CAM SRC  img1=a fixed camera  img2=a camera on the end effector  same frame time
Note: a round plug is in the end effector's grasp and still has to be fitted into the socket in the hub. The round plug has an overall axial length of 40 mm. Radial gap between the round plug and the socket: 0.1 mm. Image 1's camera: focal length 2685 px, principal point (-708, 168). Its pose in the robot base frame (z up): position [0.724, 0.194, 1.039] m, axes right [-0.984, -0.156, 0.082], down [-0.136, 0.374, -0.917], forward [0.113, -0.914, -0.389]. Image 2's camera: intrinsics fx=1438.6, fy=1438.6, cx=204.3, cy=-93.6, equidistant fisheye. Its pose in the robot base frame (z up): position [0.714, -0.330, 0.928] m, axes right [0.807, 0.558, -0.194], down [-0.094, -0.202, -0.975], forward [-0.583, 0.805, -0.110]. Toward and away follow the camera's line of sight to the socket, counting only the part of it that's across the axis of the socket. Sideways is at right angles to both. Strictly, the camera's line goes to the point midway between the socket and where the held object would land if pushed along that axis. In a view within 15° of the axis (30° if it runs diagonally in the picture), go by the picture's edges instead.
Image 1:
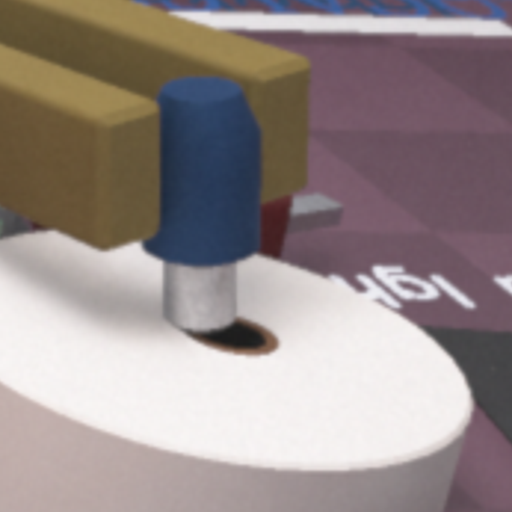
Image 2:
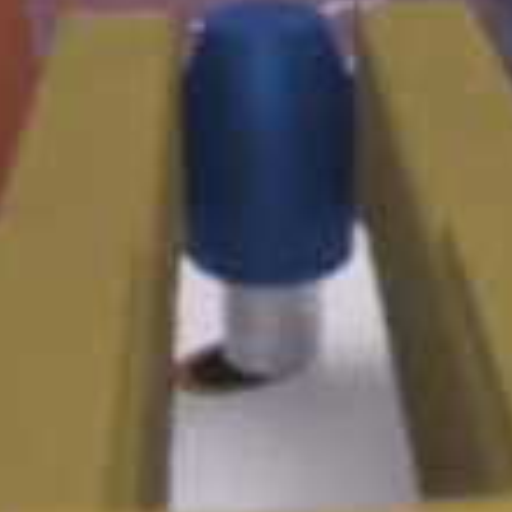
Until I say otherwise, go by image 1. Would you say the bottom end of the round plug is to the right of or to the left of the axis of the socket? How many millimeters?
left, 4.8 mm
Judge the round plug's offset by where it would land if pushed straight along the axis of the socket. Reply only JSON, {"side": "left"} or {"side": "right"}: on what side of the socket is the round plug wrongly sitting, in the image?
{"side": "left"}
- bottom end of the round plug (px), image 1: (199, 324)
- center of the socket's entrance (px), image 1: (229, 334)
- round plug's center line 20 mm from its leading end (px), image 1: (200, 209)
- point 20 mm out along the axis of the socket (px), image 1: (257, 220)
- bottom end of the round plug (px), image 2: (273, 360)
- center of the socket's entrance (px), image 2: (237, 363)
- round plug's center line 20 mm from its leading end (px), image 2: (269, 198)
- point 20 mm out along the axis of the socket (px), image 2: (203, 200)
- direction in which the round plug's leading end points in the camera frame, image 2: [0.04, 0.97, 0.23]
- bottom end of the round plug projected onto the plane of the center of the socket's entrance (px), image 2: (275, 367)
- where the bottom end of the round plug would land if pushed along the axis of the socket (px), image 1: (198, 329)
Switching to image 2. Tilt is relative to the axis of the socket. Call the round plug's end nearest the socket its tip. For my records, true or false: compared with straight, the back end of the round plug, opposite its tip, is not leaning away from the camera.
True
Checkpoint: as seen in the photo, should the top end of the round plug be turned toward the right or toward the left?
left
